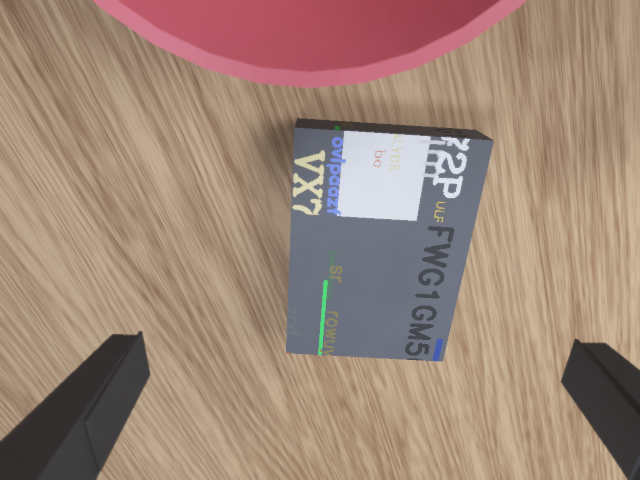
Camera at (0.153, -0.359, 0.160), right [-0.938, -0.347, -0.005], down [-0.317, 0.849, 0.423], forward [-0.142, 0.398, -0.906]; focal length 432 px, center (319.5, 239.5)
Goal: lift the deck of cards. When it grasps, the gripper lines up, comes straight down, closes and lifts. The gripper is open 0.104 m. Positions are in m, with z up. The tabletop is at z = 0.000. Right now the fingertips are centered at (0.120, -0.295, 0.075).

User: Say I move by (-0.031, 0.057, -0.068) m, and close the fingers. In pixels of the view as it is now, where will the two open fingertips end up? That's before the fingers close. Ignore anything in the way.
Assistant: (245, 367) and (475, 371)

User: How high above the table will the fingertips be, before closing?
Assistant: 0.007 m

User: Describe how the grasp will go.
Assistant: The fingers miss it, and close on air.

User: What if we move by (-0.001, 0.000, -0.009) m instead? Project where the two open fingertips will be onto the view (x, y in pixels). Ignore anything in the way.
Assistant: (165, 331) and (553, 338)
